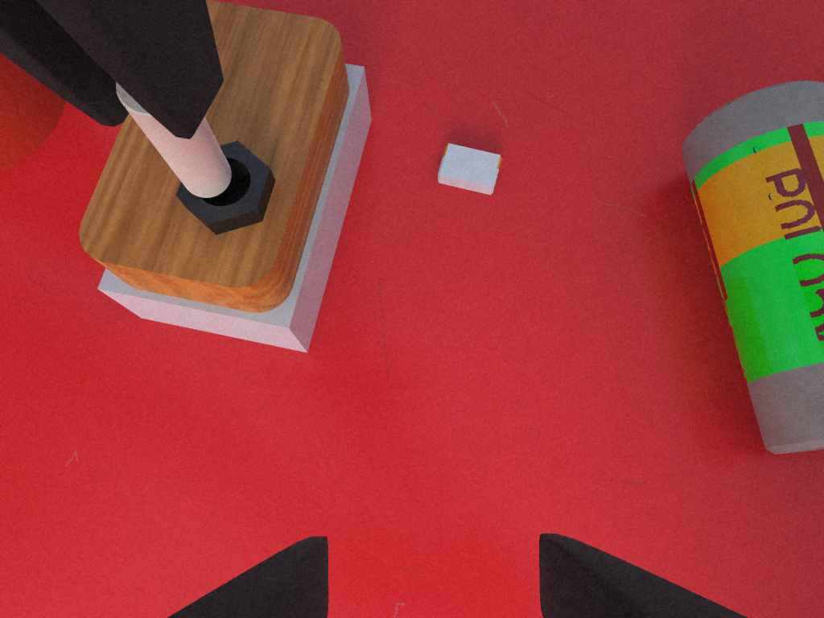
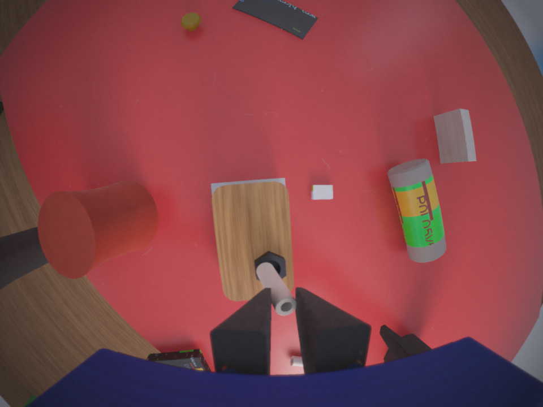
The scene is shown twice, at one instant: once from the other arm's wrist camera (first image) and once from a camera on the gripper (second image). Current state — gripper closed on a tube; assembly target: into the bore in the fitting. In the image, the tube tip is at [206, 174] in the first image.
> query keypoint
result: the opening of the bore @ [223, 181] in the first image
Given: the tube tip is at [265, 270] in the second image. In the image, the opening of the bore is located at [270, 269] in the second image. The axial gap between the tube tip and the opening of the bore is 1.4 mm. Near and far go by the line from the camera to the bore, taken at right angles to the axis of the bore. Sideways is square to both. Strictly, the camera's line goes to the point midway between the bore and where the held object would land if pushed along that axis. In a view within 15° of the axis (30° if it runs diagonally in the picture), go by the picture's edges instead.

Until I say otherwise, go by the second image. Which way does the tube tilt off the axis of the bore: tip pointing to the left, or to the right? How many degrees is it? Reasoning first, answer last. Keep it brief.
Tip at [265, 270]
30 mm back along its center line: [277, 291]
If it were straight, that would be at [270, 287]
The difference has a component of 5.2 px to the right
At about 1.58 px/mm, that's 5.2 / 1.58 = 3.3 mm
Its back end leans asin(3.3 / 30) = 6° that way, so its tip points to the left
So: Left, 6°
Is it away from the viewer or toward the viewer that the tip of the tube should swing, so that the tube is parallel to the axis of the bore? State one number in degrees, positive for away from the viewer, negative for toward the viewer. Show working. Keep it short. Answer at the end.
If it were straight, the tube would be seen about 22° from end-on
It's seen about 31° from end-on
Its back end leans 31 - 22 = 9° away from the viewer, so its tip points toward the viewer
So: 9
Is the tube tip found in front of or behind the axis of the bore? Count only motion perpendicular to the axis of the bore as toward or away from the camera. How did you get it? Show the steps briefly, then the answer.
The second image: tip at [265, 270], bore at [270, 269]
The first image: tip at [206, 174], bore at [223, 181]
Let g be the gap along the axis, d the offset away from the second image's camera, and s the offset to the right in the second image
s ≈ -4.3 mm
In the second image it looks -0.9 mm out along the axis: 0.38 g + 0.93 d + 0.03 s = -0.9
In the first image it looks 3.7 mm out along the axis: 0.56 g - 0.7 d - 0.45 s = 3.7
Solving: g = 1.4 mm, d = -1.4 mm
So: In front
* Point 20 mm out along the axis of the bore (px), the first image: [198, 140]
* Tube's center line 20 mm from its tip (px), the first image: [187, 143]
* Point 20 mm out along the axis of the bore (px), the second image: [274, 280]
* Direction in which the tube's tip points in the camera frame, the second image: [-0.29, -0.19, 0.94]
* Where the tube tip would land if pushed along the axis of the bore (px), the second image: [264, 269]
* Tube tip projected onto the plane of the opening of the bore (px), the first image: [208, 177]
